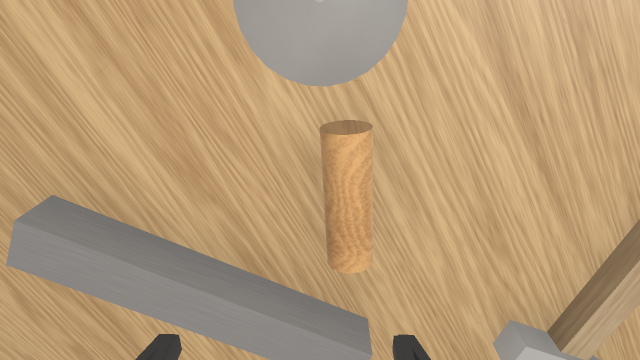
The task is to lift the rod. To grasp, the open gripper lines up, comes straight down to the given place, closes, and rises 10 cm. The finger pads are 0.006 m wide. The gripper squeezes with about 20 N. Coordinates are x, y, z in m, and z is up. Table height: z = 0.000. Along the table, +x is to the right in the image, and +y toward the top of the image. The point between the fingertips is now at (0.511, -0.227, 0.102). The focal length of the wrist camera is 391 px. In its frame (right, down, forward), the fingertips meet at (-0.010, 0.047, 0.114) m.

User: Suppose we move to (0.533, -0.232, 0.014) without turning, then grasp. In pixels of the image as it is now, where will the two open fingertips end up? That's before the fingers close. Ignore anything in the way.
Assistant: (284, 213) and (408, 213)

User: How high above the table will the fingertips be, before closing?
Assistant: 0.014 m

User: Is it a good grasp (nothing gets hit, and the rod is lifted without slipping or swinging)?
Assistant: Yes.
